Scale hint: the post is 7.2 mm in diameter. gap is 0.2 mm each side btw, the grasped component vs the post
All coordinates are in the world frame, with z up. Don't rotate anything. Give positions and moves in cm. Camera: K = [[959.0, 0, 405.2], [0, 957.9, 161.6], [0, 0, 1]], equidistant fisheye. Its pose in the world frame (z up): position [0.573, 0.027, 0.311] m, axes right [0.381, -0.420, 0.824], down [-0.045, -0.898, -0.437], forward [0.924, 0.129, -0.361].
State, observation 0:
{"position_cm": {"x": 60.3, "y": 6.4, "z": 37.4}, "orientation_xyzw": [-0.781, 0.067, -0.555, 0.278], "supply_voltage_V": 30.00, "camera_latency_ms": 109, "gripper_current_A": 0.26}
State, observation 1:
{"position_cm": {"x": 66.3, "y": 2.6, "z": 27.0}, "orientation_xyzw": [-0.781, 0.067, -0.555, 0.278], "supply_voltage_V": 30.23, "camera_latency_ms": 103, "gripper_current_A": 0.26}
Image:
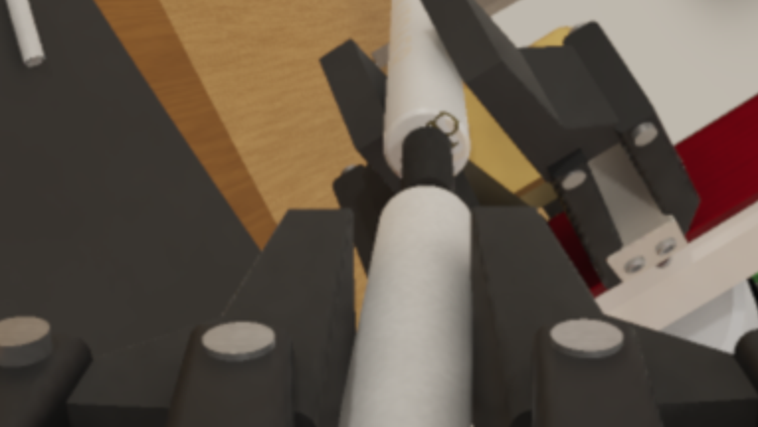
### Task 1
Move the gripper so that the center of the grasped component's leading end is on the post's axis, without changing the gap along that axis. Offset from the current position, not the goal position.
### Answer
{"x": 0.1, "y": -0.2, "z": -0.1}
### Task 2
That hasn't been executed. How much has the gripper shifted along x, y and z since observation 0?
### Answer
{"x": 6.0, "y": -3.8, "z": -10.4}
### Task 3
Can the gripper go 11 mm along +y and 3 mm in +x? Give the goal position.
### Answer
{"x": 66.6, "y": 3.7, "z": 27.0}
